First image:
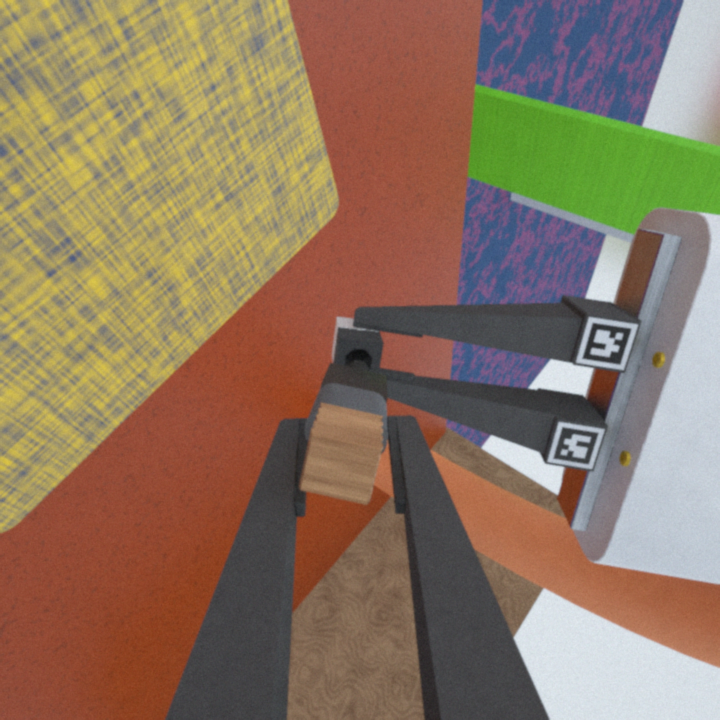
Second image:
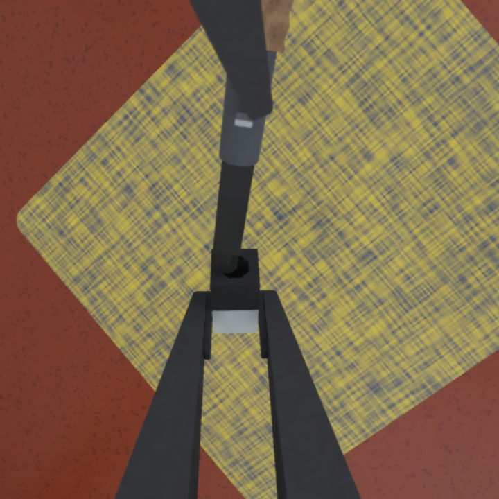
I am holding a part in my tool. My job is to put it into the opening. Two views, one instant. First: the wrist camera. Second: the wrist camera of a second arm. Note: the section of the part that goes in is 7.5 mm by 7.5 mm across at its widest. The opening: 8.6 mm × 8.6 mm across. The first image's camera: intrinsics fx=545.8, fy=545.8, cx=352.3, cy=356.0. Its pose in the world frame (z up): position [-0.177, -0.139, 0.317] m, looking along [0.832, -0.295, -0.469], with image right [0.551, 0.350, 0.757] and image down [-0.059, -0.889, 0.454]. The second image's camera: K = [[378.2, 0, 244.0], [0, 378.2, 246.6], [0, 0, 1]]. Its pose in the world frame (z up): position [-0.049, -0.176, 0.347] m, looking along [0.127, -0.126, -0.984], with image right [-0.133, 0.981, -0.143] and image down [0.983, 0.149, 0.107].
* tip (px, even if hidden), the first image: (357, 371)
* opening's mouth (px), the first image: (358, 361)
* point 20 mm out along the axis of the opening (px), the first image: (363, 385)
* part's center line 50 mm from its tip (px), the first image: (348, 419)
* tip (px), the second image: (224, 264)
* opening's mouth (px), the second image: (234, 266)
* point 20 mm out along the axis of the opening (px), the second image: (234, 216)
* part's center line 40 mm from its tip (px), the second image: (241, 137)
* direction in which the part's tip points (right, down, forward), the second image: [-0.13, 0.77, 0.63]
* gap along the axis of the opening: 0.1 cm
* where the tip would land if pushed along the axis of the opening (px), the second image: (224, 266)
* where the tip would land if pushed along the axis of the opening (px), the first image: (357, 370)
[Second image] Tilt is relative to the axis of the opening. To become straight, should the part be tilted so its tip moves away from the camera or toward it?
It should be tilted so its tip moves away from the camera.
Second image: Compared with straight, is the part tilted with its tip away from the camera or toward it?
It's tilted with its tip toward the camera.
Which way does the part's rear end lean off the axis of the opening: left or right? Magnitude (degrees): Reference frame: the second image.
right, 7 degrees
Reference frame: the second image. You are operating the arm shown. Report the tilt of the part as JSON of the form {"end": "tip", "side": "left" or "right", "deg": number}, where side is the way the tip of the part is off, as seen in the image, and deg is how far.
{"end": "tip", "side": "left", "deg": 7}
